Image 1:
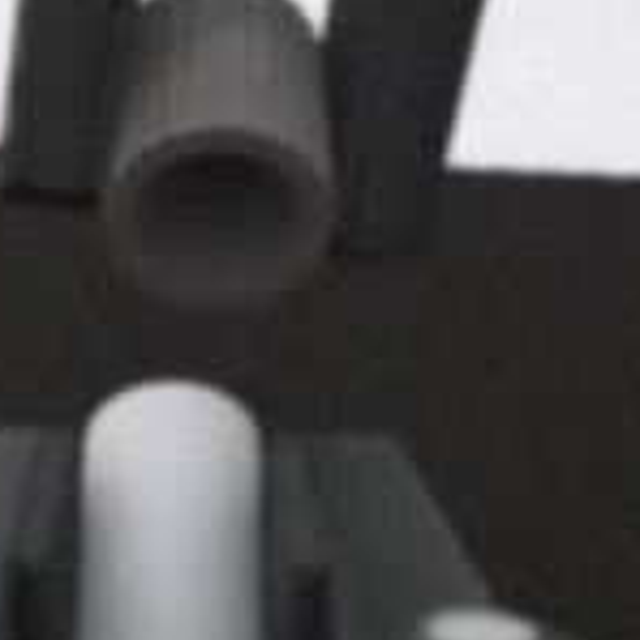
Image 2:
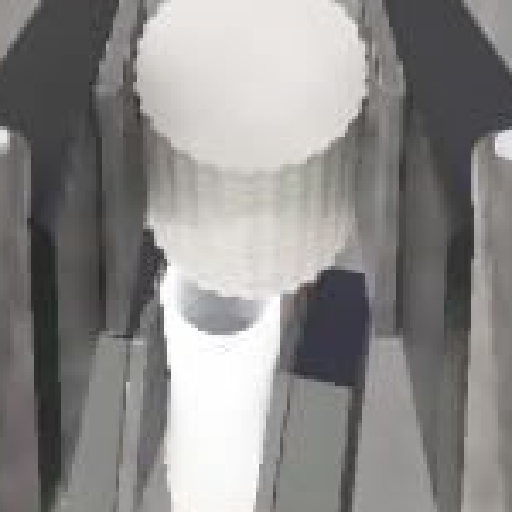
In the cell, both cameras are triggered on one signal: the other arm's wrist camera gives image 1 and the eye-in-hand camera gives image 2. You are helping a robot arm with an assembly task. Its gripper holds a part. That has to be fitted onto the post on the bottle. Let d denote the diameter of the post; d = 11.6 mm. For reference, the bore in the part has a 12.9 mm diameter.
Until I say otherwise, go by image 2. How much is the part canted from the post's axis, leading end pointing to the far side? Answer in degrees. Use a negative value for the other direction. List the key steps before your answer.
If it were straight, the part would be seen about 27° from end-on
It's seen about 27° from end-on
Its tail end leans 27 - 27 = 0°
Final answer: 0
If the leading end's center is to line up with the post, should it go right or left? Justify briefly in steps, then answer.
Leading end at (250, 204), post at (221, 290)
Gap along the axis ≈ 22.9 mm
Pushed straight on, it lands at (249, 313)
Its miss has a component of 27.9 px right
Scale that way ≈ 10.4 px/mm
Offset = 27.9 / 10.4 = 2.7 mm
Final answer: left
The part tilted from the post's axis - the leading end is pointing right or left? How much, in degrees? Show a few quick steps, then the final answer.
Leading end at (250, 204)
20 mm back along its center line: (250, 81)
If it were straight, that would be at (250, 81)
The difference has a component of 0.0 px right
At about 13.59 px/mm, that's 0.0 / 13.59 = 0.0 mm
Its tail end leans asin(0.0 / 20) = 0° that way
Final answer: 0°
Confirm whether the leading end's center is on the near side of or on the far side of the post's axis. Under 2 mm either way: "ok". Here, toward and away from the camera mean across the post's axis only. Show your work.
Image 2: leading end at (250, 204), post at (221, 290)
Image 1: leading end at (218, 221), post at (172, 445)
Let g be the gap along the axis, d the offset away from image 2's camera, and s the offset to the right in image 2
s ≈ 2.7 mm
In image 2 it looks 7.0 mm out along the axis: 0.41 g + 0.91 d - 0.02 s = 7.0
In image 1 it looks 16.9 mm out along the axis: 0.68 g - 0.71 d - 0.17 s = 16.9
Solving: g = 22.9 mm, d = -2.6 mm
Final answer: near side
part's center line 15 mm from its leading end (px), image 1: (217, 109)
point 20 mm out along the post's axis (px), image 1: (175, 263)
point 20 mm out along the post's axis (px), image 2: (218, 194)
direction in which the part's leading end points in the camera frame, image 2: [0.04, 0.53, 0.85]
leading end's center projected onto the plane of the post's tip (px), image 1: (220, 427)
